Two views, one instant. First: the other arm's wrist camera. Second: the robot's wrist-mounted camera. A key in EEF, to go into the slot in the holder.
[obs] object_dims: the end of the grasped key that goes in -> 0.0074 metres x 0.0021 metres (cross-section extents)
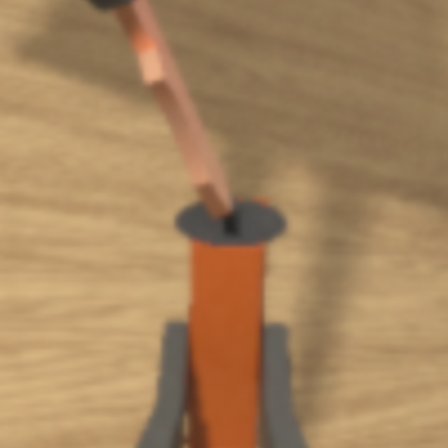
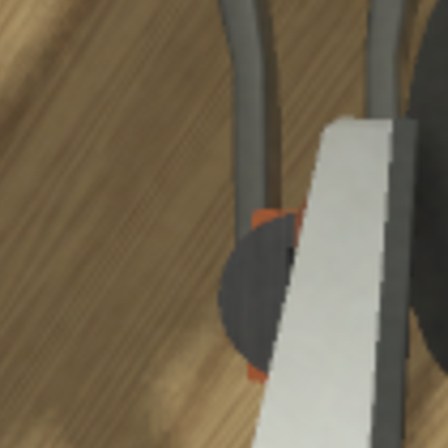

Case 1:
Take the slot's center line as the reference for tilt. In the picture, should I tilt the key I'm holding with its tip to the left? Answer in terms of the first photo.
Yes

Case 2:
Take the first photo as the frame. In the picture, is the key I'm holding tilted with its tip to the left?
No

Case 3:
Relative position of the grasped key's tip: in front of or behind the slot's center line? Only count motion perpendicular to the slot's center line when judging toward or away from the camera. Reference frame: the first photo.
In front

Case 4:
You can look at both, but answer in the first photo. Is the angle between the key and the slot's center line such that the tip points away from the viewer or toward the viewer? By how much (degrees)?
2° away

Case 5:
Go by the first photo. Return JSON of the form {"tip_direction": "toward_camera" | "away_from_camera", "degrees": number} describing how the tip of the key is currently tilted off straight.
{"tip_direction": "away_from_camera", "degrees": 2}

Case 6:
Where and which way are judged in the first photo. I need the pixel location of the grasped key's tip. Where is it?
x=222, y=211

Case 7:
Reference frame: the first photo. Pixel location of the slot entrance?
x=231, y=221

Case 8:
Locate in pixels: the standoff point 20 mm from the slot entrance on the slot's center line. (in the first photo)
x=236, y=58

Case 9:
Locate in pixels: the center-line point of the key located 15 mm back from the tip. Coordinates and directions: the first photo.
x=170, y=96

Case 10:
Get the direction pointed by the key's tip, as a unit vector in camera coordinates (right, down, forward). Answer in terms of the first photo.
[0.37, 0.84, 0.40]

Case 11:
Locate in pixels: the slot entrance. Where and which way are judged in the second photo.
x=301, y=296

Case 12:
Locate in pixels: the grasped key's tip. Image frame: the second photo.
x=307, y=233

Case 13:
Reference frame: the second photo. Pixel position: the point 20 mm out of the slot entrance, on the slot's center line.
x=266, y=291

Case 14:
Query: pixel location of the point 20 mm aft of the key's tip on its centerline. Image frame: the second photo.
x=389, y=204

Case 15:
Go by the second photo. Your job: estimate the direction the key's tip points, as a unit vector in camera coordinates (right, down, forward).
[-0.35, 0.18, 0.92]

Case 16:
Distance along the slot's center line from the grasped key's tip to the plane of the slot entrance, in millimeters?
4 mm

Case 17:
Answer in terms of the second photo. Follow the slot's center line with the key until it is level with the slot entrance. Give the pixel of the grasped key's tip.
x=312, y=235

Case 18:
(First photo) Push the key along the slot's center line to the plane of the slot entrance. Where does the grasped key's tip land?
x=221, y=239

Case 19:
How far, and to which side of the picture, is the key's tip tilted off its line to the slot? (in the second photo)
23° to the left

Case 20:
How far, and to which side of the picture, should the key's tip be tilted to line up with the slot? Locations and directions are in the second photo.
23° to the right
